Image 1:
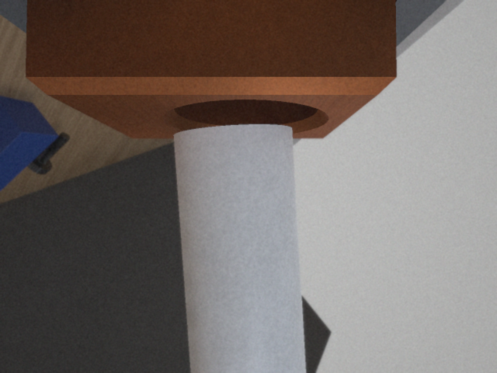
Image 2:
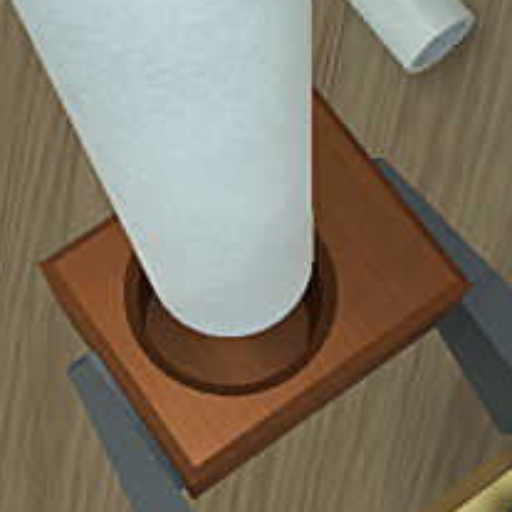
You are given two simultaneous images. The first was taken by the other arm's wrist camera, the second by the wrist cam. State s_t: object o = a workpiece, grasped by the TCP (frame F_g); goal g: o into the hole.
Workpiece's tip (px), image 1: (233, 133)
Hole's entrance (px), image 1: (246, 122)
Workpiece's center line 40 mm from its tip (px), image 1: (245, 322)
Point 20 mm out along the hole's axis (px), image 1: (246, 224)
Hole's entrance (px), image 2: (230, 290)
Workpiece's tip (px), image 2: (230, 257)
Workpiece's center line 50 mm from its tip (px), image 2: (195, 110)
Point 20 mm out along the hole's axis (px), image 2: (234, 251)
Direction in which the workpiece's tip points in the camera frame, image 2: [0.09, 0.28, 0.95]
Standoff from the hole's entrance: 1 mm
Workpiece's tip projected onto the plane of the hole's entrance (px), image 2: (229, 259)
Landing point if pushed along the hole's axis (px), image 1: (233, 126)

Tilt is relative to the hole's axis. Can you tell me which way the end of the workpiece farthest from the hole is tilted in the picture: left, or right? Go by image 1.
Right

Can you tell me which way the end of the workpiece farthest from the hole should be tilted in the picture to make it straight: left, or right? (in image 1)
Left

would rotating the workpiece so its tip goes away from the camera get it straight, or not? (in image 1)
yes

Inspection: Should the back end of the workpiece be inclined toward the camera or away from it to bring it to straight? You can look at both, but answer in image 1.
The back end should be inclined 4° toward the camera.

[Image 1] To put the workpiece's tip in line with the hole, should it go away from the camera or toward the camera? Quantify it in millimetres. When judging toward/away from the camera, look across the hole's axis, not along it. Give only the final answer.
Toward, 4 mm

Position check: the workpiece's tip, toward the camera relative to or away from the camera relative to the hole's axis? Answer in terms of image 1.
Away

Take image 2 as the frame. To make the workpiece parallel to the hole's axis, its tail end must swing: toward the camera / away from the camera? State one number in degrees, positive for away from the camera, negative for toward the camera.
-1
